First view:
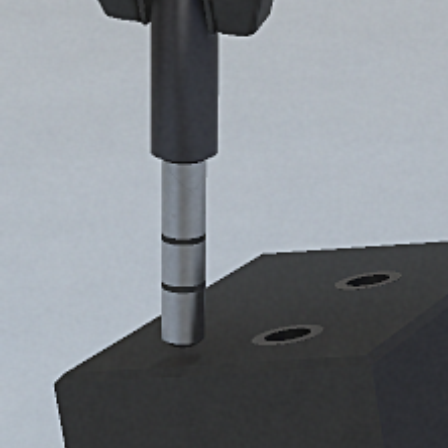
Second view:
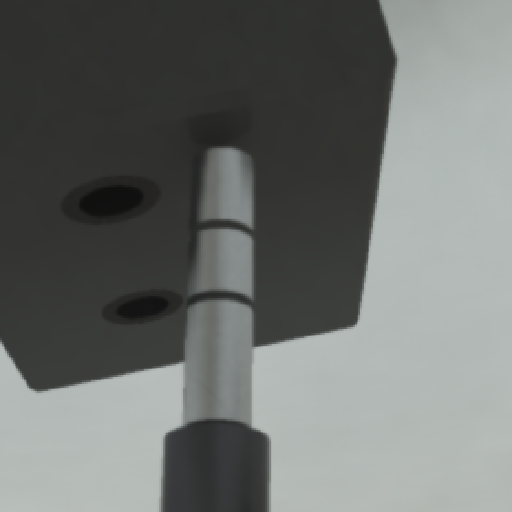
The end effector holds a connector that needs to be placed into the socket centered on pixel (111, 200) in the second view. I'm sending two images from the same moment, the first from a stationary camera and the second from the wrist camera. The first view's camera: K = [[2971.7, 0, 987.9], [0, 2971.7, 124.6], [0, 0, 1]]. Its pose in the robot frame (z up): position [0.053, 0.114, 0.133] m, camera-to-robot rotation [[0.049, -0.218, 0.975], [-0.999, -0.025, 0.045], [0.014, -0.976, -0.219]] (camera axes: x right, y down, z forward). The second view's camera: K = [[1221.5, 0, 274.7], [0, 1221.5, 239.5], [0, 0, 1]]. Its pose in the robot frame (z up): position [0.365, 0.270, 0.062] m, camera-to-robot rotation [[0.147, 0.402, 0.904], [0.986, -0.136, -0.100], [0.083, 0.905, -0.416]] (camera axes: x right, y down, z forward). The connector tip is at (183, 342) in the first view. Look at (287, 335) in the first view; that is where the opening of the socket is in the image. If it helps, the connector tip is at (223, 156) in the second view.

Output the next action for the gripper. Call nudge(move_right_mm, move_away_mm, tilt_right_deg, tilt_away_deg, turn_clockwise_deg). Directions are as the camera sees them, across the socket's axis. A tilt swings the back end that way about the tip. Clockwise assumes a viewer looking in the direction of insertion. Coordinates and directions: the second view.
nudge(-12.4, 9.2, 12, 4, 0)

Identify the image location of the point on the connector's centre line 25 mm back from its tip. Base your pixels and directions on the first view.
(184, 183)

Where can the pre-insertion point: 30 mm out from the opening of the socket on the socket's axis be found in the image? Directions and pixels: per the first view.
(256, 142)

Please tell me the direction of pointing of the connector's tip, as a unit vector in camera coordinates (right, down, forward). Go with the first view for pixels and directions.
[-0.08, 0.95, 0.29]

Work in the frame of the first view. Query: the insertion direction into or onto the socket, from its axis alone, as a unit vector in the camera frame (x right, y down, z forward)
[0.11, 0.97, 0.19]

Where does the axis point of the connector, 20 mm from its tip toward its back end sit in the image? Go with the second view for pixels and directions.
(219, 338)

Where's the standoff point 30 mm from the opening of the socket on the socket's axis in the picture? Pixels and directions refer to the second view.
(159, 468)

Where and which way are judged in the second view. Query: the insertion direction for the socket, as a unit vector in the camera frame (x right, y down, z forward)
[-0.21, -0.89, 0.41]

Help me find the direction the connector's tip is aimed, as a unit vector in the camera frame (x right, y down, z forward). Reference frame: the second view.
[0.00, -0.88, 0.47]

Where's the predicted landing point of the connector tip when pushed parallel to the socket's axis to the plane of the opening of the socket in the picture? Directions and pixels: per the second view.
(219, 136)

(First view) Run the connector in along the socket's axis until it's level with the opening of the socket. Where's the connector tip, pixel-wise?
(185, 357)

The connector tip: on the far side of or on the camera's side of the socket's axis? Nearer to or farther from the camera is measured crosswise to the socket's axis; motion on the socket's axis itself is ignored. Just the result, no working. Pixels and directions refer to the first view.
Camera's side

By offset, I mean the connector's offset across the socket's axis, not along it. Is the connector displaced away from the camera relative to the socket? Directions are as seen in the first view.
No
